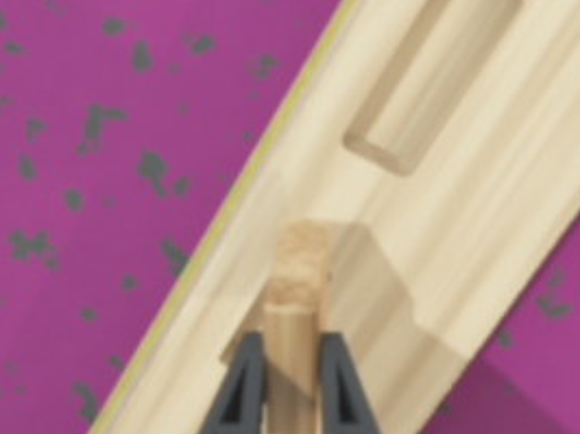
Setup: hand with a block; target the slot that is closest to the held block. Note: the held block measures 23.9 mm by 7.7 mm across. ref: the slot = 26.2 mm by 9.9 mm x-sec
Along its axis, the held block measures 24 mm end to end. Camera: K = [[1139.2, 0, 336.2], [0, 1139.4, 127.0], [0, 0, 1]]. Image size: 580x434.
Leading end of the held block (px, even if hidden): (305, 279)
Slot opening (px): (274, 318)
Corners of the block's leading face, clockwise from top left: (283, 217), (326, 219), (325, 338), (284, 336)
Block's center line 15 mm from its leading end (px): (296, 337)
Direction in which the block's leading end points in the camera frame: [0.06, -0.46, 0.89]
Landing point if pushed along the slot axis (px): (305, 240)
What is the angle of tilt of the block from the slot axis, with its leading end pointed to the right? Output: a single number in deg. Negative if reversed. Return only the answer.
4
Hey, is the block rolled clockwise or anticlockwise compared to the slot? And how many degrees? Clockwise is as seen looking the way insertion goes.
Anticlockwise, 29°
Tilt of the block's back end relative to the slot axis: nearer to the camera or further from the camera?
Further
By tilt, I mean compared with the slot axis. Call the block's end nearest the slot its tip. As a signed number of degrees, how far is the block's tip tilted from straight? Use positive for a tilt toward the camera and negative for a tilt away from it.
+4°
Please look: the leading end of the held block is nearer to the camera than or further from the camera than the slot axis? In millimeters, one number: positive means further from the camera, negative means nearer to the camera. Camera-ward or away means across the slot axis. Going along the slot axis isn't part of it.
-15.9
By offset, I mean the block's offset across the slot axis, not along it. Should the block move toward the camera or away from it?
away
